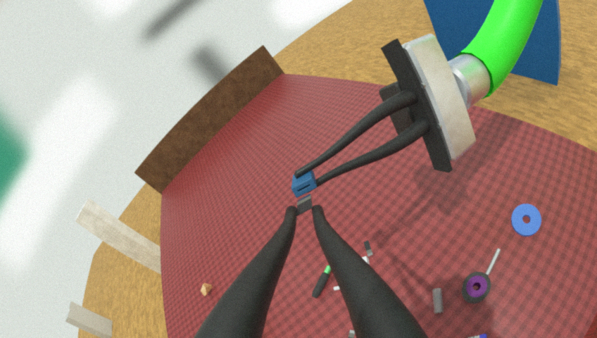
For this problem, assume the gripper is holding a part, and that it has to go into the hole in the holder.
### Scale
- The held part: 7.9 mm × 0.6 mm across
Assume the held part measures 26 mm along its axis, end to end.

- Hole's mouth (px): (304, 188)
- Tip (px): (304, 197)
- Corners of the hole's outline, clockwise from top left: (297, 190), (309, 184), (310, 185), (298, 192)
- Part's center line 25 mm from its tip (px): (304, 211)
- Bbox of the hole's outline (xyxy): [297, 184, 310, 192]
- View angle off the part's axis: 14°
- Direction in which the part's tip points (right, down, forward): [0.01, -0.12, 0.99]
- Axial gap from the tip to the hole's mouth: 1.61 cm
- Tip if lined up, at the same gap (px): (304, 197)
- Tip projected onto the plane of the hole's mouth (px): (303, 188)
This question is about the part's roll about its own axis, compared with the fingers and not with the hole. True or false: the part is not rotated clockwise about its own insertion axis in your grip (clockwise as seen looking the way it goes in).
True
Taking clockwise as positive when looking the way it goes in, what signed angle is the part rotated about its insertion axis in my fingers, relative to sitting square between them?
-27°
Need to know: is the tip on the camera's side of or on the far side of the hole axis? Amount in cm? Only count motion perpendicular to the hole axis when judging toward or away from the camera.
Camera's side, 0.01 cm
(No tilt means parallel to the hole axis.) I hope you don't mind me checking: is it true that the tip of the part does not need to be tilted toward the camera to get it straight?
No
